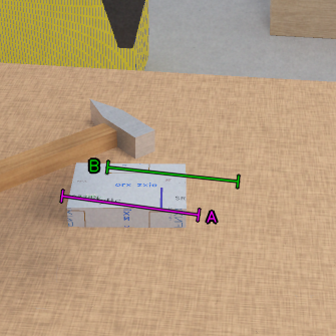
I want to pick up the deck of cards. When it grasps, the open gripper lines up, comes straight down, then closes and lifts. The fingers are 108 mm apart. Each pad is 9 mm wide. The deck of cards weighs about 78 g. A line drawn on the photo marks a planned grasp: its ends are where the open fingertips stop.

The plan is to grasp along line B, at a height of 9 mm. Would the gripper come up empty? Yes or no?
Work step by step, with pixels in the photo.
Open fingertips: (107, 167) and (238, 181)
Way in: clear.
The fingers overlap it by 9 mm from their tips.
They meet a corner or a slope.
That's too steep for friction to hold.
Answer: Yes
